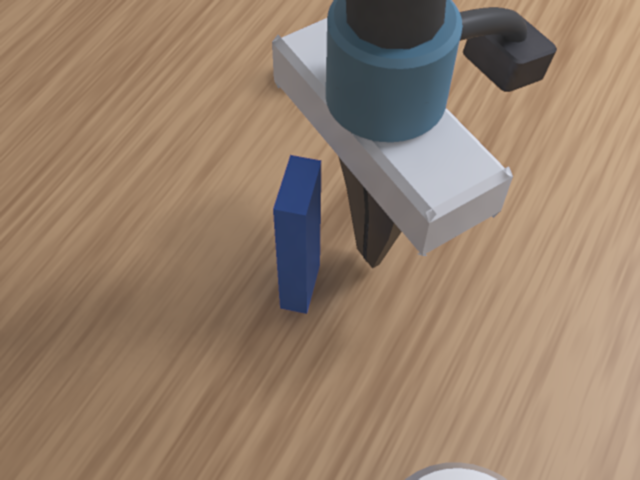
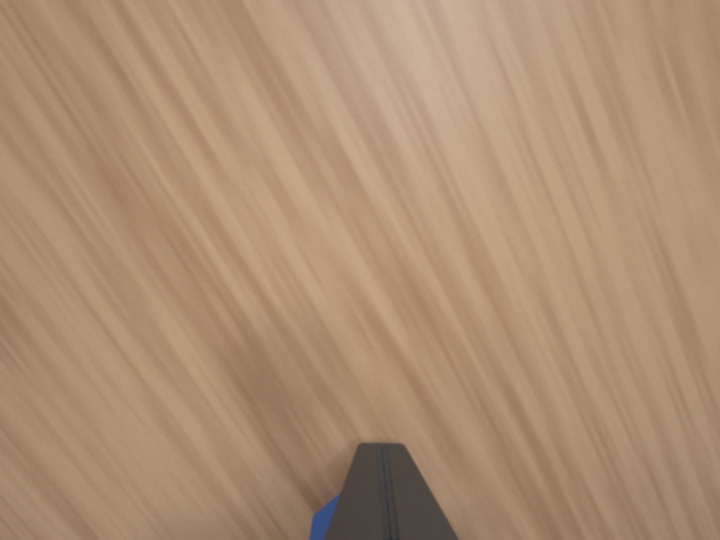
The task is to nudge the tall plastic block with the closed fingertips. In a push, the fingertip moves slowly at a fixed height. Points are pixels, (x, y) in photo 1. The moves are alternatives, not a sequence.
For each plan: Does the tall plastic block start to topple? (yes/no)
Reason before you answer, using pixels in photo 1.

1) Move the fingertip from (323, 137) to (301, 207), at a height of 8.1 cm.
Center of mass: (299, 240)
The push is 8.1 cm up, and the edge of the base is 1.9 cm past the center of mass.
Tipping takes table friction over about 0.2, and most tables have more.
Answer: yes

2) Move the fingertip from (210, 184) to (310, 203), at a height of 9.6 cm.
Center of mass: (299, 240)
The push is 9.6 cm up, and the edge of the base is 0.9 cm past the center of mass.
Tipping takes table friction over about 0.1, and most tables have more.
Answer: yes
